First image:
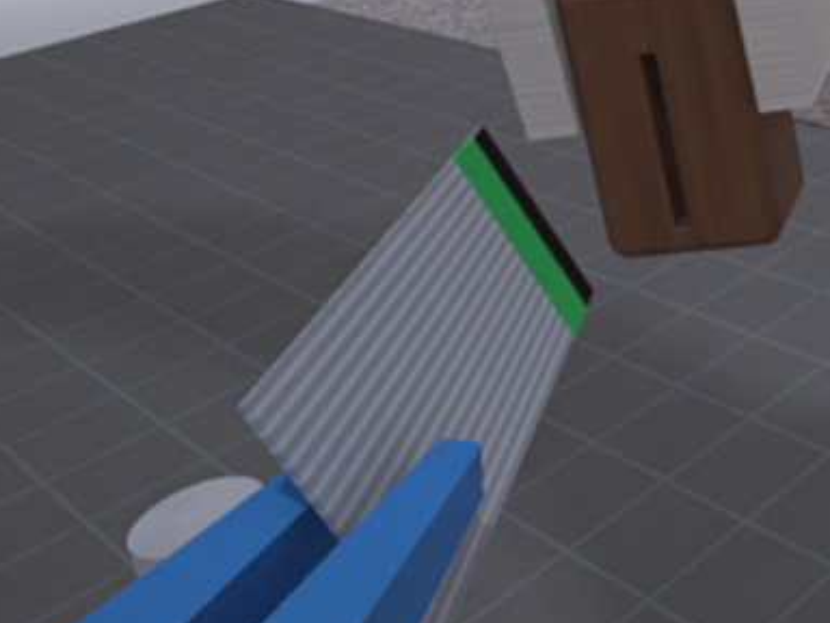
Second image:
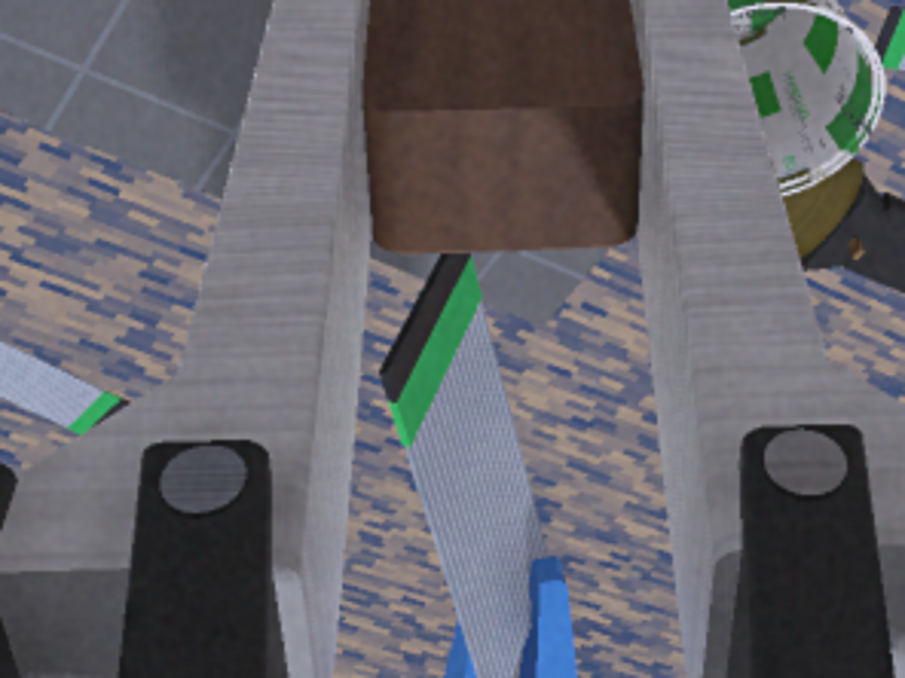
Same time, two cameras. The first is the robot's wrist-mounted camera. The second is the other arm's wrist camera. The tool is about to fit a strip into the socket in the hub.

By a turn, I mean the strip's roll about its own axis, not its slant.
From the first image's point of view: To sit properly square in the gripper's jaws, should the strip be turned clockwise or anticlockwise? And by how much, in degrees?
32° clockwise
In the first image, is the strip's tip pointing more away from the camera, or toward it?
away
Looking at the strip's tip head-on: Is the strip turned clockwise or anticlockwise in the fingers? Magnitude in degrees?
32° clockwise
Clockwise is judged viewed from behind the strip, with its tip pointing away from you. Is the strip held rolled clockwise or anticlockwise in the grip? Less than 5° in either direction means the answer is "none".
anticlockwise
